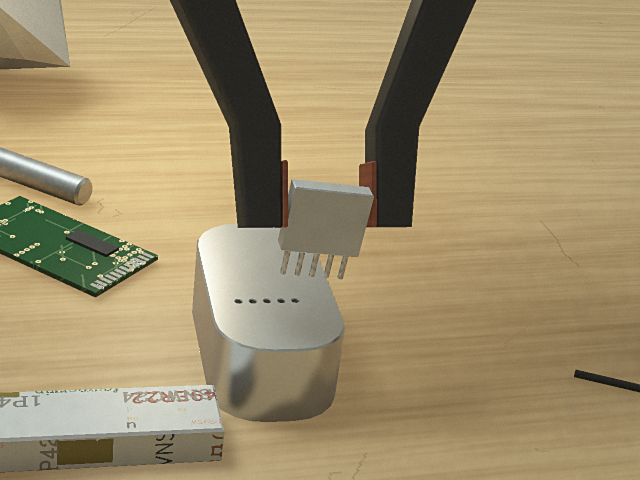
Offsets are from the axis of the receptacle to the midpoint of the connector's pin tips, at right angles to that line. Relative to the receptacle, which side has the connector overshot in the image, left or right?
Right
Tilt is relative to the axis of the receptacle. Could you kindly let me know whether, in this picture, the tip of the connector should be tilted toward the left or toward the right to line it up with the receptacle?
The tip should be tilted toward the right.
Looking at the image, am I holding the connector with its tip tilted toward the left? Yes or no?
Yes
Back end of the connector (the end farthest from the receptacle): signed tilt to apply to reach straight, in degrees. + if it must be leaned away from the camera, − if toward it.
-2.0°
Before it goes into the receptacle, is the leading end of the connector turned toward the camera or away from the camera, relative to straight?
toward
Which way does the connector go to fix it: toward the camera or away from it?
Away from the camera, 5.5 mm.
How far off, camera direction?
5.5 mm too close to the camera.
